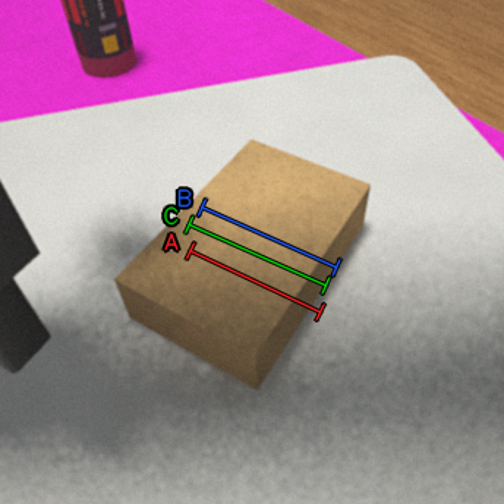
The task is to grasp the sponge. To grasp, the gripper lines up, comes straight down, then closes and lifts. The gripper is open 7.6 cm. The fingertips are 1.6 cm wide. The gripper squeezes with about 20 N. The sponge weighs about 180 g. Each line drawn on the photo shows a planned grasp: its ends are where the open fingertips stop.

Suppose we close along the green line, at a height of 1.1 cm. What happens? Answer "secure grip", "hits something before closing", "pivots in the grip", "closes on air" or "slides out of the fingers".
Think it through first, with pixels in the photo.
Open fingertips: (189, 224) and (325, 285)
Way in: clear.
The fingers overlap it by 1.9 cm from their tips.
Width at the pads: 6.9 cm
Once gripped, the pads press on it head-on.
Weight: about 180 g
Center of mass: (254, 248), 0.1 cm horizontally from the middle of where it's gripped
The pads can hold that.
Answer: secure grip
